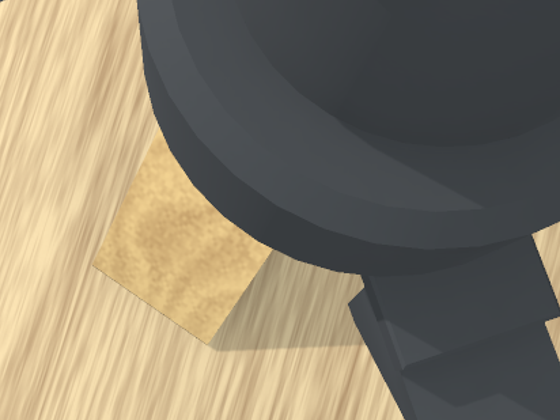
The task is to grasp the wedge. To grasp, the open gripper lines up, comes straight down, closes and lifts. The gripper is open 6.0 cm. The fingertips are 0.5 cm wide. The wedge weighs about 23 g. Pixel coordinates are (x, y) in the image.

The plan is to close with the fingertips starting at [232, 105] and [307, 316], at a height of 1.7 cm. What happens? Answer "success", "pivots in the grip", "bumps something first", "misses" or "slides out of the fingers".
slides out of the fingers
